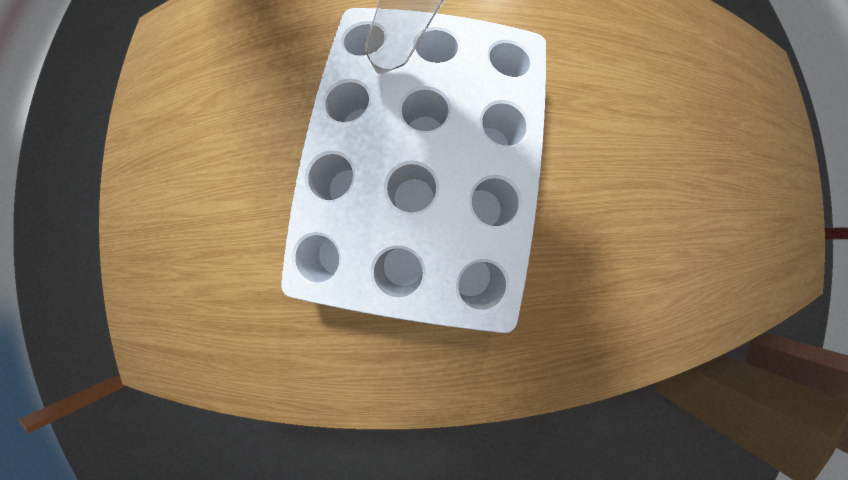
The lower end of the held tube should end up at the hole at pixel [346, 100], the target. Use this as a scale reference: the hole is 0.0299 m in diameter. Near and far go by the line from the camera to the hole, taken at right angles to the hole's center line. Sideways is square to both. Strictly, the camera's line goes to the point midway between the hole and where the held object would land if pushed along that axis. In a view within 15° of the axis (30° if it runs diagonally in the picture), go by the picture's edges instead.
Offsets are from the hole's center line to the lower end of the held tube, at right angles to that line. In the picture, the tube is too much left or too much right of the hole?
Too much right

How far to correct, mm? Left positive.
27.7 mm
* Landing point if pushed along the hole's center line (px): [380, 73]
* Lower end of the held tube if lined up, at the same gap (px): [344, 96]

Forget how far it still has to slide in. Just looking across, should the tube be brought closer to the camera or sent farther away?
closer

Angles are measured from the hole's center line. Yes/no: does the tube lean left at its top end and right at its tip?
no
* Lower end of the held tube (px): [379, 69]
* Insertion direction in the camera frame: [0.00, 0.00, 1.00]
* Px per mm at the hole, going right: 1.5
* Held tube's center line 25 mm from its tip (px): [388, 49]
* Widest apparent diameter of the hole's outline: 46 px
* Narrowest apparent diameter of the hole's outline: 38 px
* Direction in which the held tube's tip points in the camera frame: [-0.32, -0.01, 0.95]

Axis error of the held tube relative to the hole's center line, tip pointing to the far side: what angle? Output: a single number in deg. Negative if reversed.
7.6

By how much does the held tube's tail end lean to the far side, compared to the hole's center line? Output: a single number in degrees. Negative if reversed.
-7.6
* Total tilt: 18.6 deg
